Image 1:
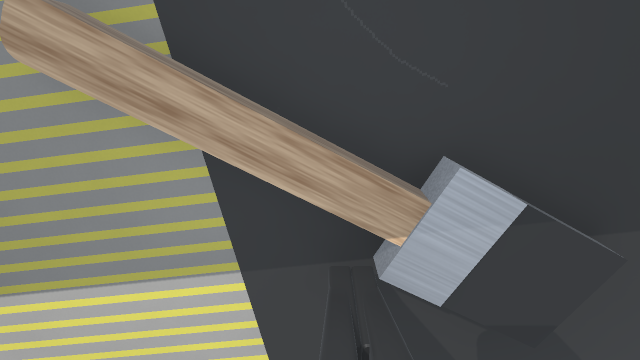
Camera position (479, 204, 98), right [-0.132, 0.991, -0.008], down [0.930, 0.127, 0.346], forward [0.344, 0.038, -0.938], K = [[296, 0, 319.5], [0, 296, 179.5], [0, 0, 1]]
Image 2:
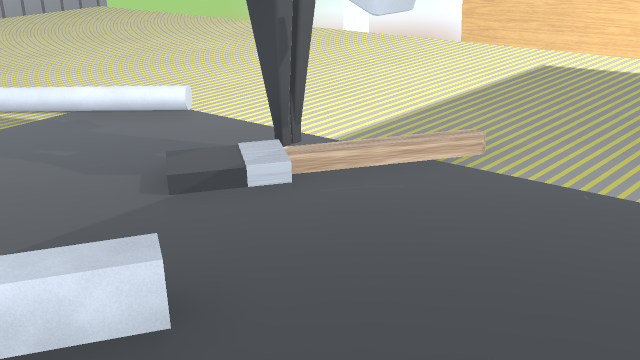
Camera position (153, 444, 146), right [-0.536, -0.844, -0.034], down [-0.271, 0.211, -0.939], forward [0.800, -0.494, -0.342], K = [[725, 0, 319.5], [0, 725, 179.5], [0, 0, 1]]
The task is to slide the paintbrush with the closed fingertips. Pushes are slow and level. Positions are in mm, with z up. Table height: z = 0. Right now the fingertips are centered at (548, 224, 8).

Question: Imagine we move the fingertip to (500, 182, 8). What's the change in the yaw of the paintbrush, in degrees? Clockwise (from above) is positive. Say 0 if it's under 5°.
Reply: 9

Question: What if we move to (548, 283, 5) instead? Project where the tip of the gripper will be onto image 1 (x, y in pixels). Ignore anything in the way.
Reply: (500, 287)

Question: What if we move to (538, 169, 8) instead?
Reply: (199, 235)
